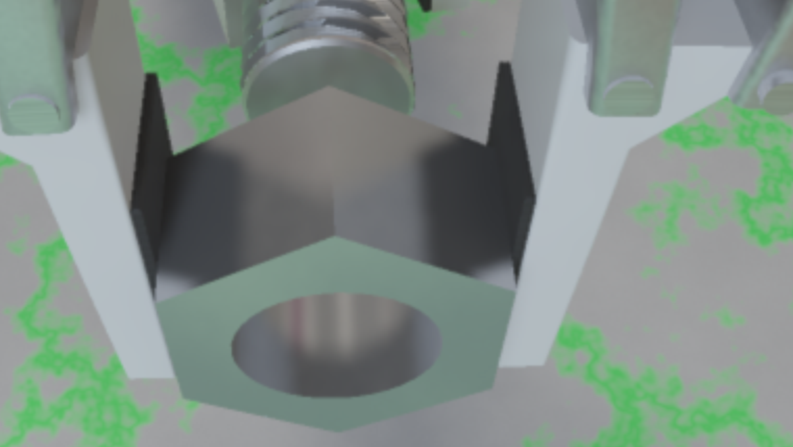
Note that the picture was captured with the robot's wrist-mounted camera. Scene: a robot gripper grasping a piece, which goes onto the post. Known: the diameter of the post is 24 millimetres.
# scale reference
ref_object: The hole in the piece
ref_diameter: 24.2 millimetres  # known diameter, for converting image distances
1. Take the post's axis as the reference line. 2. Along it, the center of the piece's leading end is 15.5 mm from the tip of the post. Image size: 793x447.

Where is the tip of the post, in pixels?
[328, 105]
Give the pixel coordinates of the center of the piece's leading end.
[331, 207]
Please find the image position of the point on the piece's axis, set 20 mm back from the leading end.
[336, 347]
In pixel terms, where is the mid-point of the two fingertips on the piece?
[334, 306]
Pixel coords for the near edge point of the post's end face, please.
[326, 46]
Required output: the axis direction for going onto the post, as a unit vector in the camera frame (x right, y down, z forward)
[-0.03, -0.83, 0.56]
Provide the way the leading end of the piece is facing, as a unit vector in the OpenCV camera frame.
[-0.03, -0.83, 0.56]
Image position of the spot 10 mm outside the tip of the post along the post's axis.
[330, 162]
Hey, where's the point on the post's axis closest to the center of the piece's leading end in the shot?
[332, 196]
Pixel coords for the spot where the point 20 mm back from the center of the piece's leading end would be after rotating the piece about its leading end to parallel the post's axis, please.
[336, 347]
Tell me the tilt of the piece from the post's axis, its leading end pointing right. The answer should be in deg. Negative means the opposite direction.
0
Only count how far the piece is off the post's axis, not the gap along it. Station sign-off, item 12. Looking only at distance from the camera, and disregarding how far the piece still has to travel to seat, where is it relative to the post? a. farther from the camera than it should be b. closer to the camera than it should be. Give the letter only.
a
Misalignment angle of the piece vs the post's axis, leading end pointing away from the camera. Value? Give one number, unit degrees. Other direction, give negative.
0
